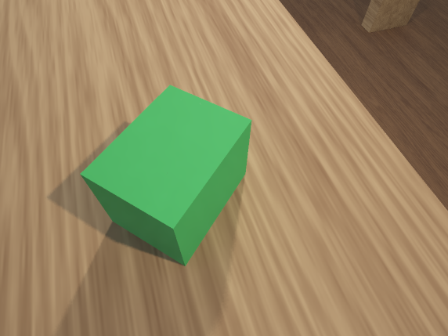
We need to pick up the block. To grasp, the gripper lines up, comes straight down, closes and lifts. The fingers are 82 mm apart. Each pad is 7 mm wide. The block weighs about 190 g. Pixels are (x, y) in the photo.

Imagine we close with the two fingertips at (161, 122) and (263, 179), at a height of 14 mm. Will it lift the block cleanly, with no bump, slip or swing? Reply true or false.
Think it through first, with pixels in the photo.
Way in: clear.
The fingers overlap it by 39 mm from their tips.
Width at the pads: 54 mm
Once gripped, the pads press on it head-on.
Weight: about 190 g
Center of mass: (177, 173), 34 mm horizontally from the middle of where it's gripped
The pads can hold that.
Answer: true
